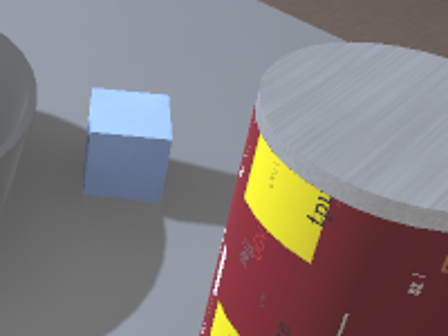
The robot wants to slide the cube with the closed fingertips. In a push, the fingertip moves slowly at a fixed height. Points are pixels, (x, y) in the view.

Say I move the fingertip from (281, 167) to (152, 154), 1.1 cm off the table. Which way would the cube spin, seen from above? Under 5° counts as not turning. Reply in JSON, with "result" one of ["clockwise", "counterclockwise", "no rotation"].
{"result": "no rotation"}
